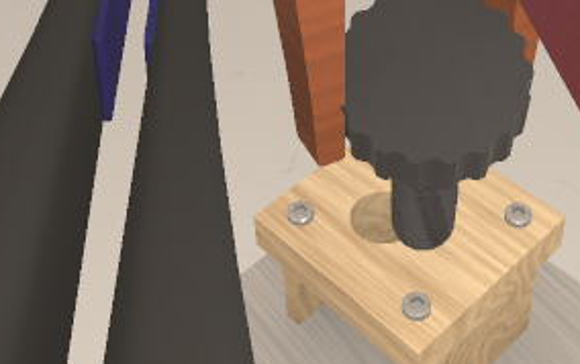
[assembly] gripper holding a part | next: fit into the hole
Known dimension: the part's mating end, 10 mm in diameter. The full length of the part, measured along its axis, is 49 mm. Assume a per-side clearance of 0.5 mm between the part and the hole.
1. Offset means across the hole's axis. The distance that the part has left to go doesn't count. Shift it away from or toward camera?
Away

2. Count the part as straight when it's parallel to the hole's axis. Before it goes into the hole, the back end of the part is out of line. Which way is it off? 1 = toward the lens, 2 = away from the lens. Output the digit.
1

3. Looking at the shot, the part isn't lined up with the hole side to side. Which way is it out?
Right

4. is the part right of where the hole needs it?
yes

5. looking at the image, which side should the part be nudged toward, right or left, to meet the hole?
left
